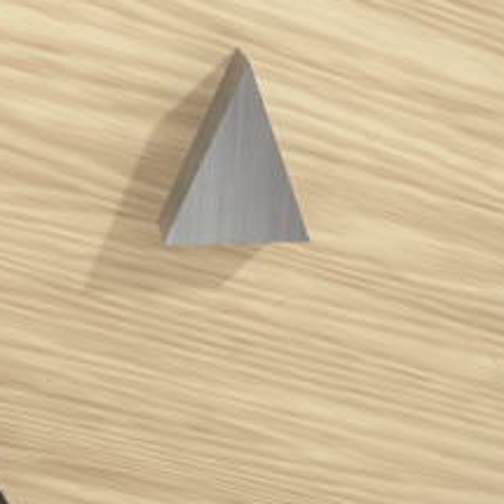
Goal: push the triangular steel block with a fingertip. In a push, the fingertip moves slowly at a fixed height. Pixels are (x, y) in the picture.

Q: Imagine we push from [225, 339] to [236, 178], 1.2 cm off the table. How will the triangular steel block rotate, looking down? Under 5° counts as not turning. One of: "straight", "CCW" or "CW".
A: straight
